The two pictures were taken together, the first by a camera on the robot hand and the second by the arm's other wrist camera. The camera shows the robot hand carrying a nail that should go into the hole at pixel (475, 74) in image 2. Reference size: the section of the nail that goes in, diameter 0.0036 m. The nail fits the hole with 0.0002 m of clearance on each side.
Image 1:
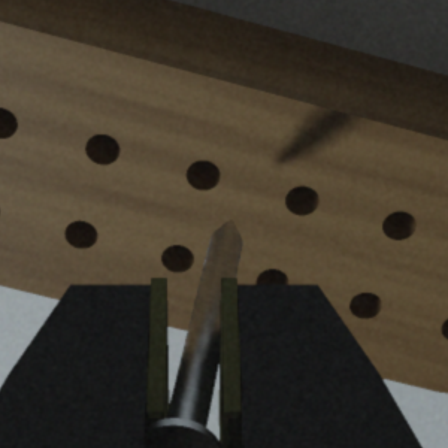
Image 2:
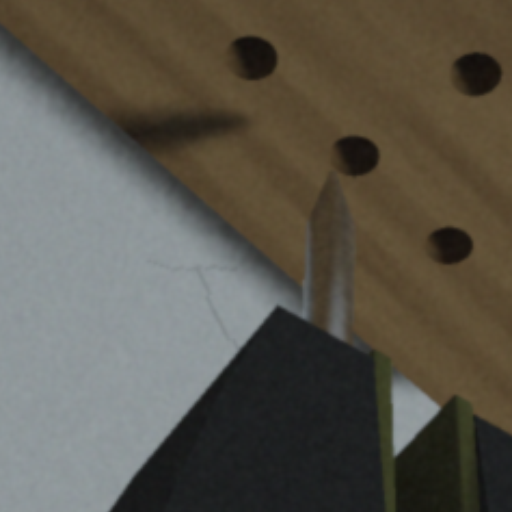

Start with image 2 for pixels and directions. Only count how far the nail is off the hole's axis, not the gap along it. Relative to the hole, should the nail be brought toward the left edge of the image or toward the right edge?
It should be brought toward the right edge.
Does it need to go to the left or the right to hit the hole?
right
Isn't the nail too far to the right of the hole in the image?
No
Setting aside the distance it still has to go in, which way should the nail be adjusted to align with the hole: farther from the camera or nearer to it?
Nearer
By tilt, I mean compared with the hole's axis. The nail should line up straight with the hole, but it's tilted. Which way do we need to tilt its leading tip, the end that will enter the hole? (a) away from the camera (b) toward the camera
a
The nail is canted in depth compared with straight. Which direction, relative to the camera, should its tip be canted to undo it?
Away from the camera
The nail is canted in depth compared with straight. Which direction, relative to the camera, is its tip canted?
Toward the camera
